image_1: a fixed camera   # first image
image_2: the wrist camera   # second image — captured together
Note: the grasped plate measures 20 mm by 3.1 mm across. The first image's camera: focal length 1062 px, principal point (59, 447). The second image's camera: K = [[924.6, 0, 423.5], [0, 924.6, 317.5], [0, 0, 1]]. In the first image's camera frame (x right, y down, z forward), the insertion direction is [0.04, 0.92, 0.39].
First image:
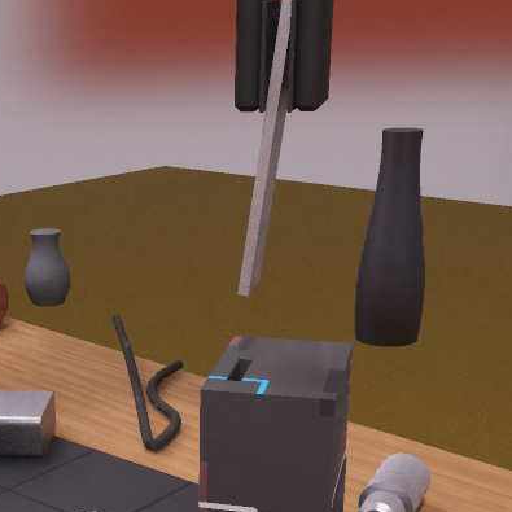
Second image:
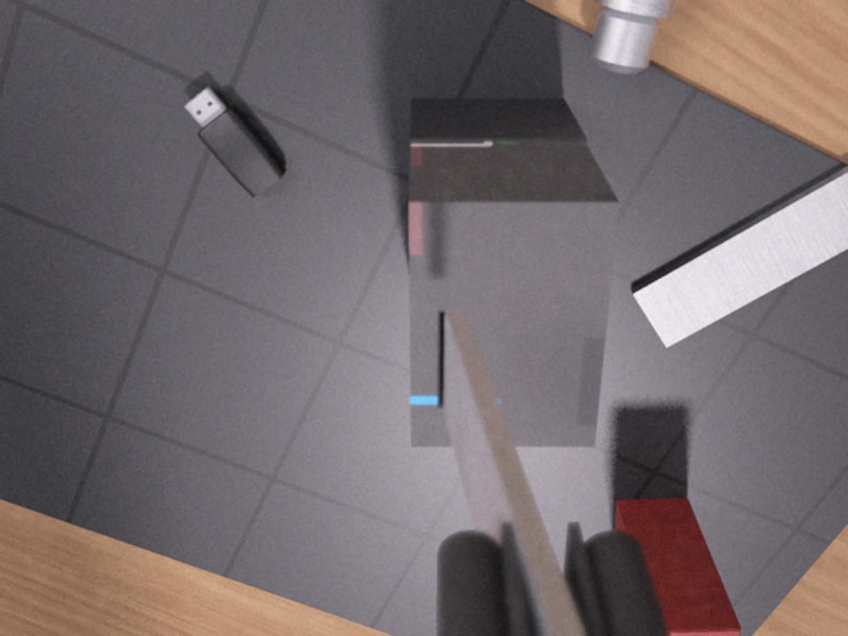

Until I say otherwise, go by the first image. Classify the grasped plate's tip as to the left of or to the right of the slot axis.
Right
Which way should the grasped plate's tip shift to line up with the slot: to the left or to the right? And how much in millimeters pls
Left, 2 mm
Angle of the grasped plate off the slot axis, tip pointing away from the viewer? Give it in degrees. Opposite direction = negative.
1.4
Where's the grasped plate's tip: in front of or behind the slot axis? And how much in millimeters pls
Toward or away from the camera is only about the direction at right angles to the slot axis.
Behind, 12 mm
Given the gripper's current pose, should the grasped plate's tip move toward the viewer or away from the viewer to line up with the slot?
Toward
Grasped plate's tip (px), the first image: (248, 287)
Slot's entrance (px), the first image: (240, 368)
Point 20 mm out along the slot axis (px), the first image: (241, 303)
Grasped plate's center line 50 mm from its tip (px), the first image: (275, 115)
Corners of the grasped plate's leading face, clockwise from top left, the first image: (249, 278), (259, 280), (248, 297), (237, 295)
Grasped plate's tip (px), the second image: (453, 362)
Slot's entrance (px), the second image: (449, 360)
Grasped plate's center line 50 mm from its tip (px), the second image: (517, 567)
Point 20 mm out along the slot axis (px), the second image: (452, 416)
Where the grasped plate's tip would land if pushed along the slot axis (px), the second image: (450, 305)
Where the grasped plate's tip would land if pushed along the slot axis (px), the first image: (246, 356)
